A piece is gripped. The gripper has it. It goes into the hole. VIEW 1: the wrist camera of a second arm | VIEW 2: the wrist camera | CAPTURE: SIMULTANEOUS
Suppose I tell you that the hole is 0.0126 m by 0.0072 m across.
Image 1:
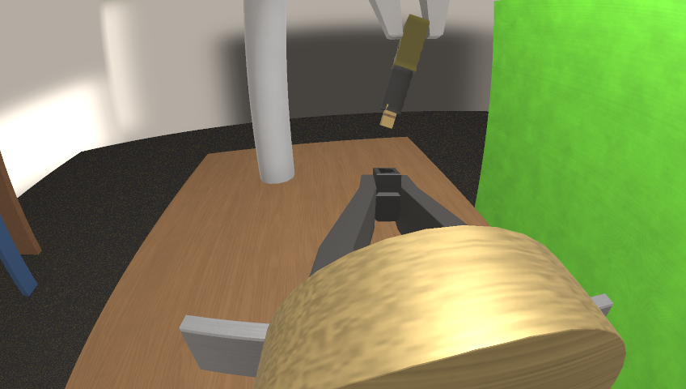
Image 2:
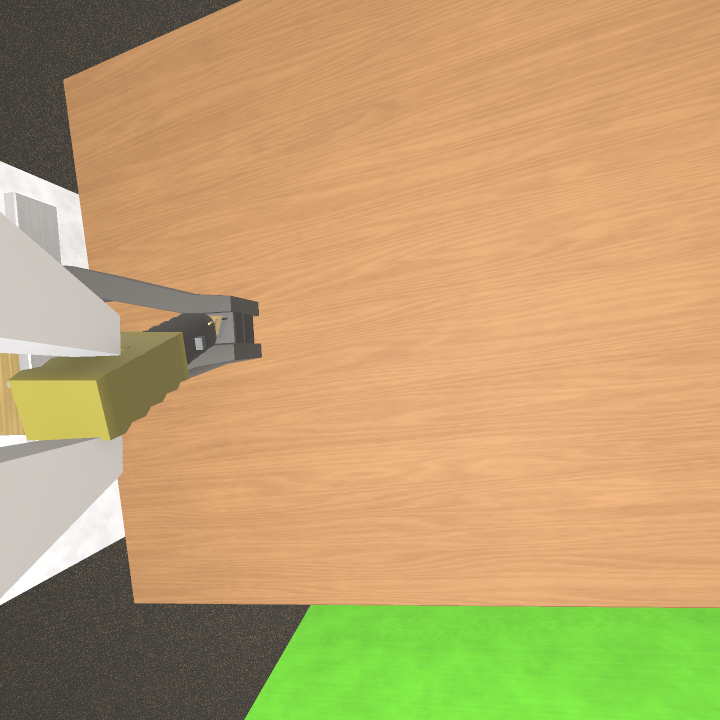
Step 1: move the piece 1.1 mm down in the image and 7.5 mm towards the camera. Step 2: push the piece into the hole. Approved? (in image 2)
No. That move goes the wrong way. Swing the piece's rear end 16 degrees up in the image and 3 degrees away from the camera, pivoting on its leading end. Roll it 4 degrees counterclockwise, as seen from its rear end. Shift the piece 1.1 mm down in the image and 7.5 mm away from the camera. Then slide it straight in.
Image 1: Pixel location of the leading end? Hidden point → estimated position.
(385, 126)
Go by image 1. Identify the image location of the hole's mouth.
(386, 170)
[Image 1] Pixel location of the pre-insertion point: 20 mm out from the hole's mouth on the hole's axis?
(387, 130)
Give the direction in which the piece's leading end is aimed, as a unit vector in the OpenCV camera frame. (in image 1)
[-0.28, 0.93, 0.25]
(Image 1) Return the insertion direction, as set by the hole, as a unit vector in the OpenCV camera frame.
[0.00, 0.96, 0.26]
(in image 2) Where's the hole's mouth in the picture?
(211, 328)
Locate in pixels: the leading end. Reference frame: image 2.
(206, 324)
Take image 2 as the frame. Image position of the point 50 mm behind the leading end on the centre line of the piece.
(98, 388)
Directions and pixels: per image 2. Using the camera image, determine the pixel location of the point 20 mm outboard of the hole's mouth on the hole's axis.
(184, 325)
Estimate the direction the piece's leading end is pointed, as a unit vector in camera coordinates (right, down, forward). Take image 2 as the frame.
[0.00, -0.32, 0.95]
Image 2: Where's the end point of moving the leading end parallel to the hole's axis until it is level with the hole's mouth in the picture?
(231, 327)
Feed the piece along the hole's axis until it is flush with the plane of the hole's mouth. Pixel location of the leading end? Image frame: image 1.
(384, 167)
